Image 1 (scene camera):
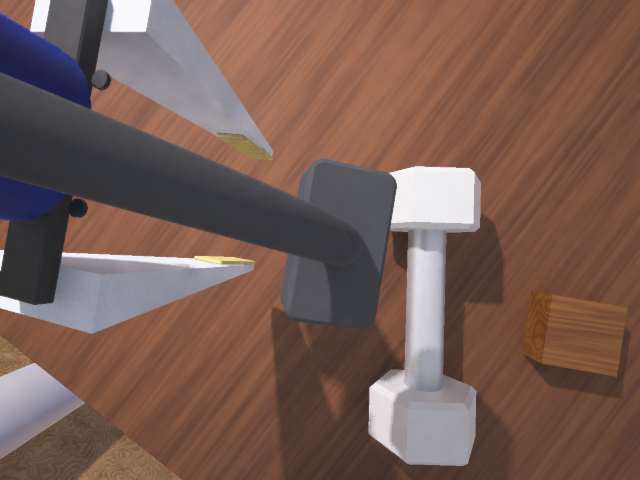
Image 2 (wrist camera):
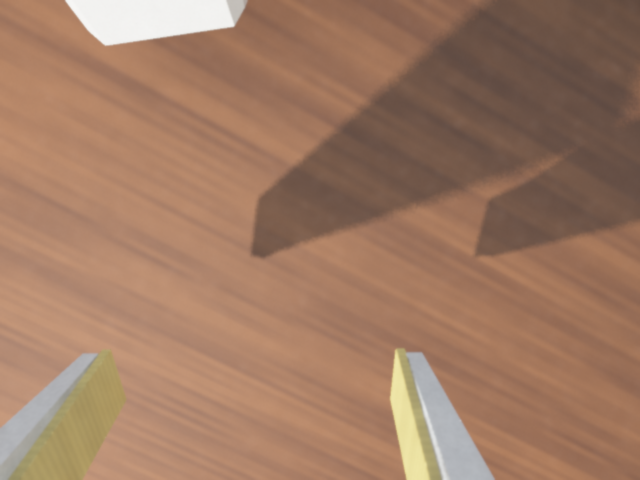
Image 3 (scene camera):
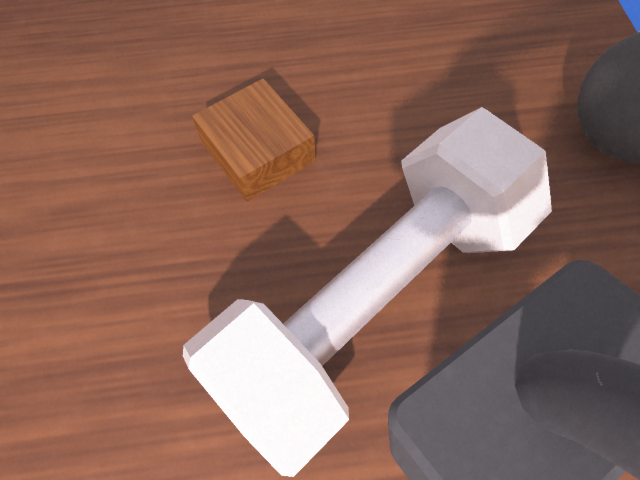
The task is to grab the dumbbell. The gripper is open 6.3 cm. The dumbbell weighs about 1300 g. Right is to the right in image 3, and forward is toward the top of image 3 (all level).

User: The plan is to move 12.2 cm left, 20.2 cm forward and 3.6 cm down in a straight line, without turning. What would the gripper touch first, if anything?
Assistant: The dumbbell
